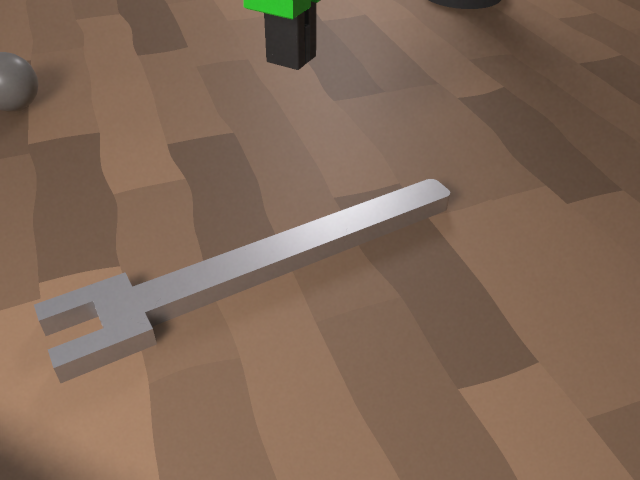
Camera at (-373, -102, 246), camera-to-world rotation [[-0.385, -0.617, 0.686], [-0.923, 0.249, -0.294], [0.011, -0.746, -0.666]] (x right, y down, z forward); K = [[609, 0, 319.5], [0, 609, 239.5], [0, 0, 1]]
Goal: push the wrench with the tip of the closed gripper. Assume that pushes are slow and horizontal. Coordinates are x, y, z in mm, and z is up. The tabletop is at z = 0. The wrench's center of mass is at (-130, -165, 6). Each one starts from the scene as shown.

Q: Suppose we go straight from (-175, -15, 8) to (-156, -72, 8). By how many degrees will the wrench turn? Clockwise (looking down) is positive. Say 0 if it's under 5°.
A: 0

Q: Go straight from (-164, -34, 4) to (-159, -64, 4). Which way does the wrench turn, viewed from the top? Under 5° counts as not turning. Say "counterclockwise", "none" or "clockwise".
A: none

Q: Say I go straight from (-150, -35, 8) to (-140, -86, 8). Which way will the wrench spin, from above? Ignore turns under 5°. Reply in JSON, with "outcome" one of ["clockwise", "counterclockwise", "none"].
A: {"outcome": "none"}
